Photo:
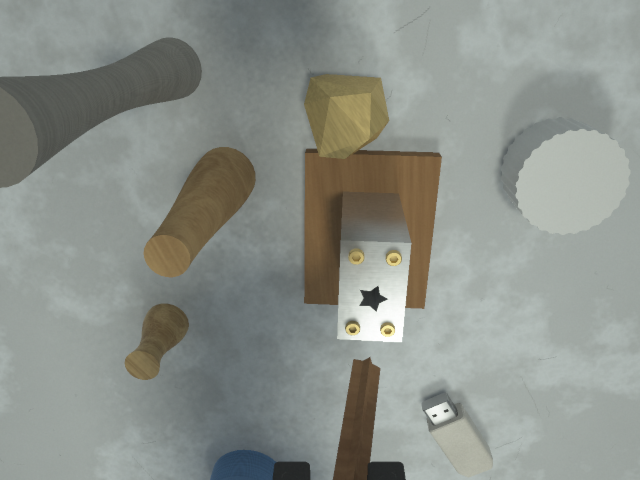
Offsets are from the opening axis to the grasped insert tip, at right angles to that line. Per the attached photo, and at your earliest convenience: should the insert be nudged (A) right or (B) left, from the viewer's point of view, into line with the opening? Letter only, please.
A

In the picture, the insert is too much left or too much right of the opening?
Too much left

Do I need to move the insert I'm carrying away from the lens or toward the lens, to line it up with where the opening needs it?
I need to move it toward the lens.

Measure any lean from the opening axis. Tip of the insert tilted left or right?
Right

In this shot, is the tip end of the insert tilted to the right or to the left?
It's tilted to the right.

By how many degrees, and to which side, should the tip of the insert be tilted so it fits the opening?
8° to the left

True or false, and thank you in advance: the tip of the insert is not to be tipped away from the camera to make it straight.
False

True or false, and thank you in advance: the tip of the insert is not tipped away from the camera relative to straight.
True

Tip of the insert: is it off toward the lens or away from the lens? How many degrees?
Toward the lens, 9°
